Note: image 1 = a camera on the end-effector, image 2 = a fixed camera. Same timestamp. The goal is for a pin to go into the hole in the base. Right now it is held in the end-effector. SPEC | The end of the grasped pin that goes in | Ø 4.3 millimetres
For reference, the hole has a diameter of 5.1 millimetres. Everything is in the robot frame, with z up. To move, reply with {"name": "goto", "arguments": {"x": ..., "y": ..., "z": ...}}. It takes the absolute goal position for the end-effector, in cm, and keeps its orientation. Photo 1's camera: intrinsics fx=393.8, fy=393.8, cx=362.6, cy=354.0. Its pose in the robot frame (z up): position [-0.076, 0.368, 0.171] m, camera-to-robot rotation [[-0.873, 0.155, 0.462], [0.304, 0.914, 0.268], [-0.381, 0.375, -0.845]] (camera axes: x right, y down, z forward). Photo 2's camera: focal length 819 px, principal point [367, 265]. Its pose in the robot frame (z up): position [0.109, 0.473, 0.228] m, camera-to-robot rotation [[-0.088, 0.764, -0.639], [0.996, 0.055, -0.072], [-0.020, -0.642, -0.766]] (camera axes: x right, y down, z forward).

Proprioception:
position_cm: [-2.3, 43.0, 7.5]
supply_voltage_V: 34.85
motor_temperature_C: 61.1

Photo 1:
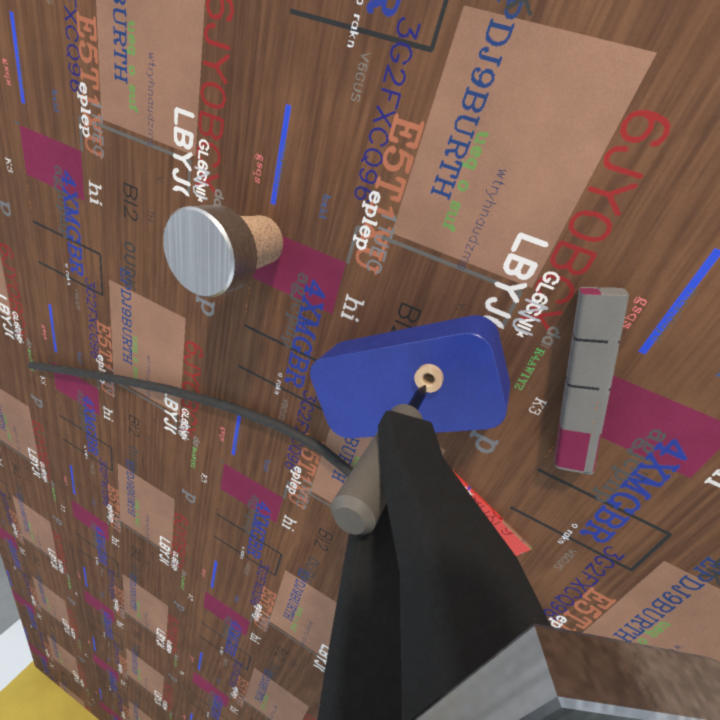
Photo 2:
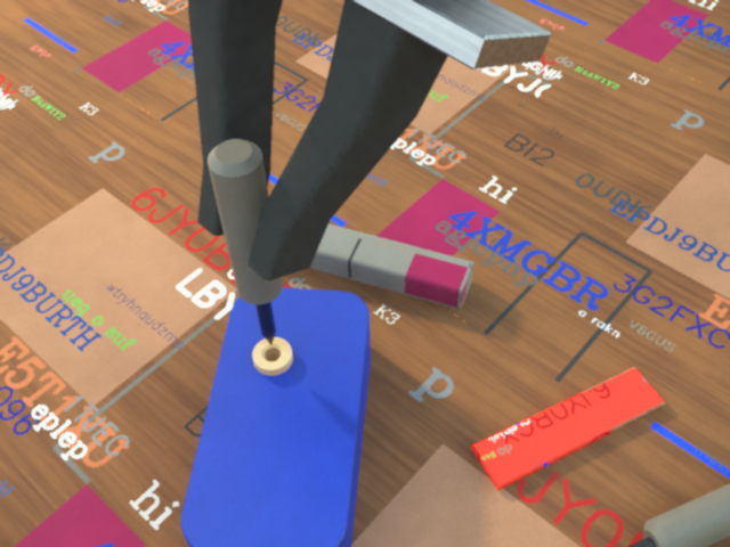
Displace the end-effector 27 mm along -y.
{"name": "goto", "arguments": {"x": -2.3, "y": 40.3, "z": 7.5}}
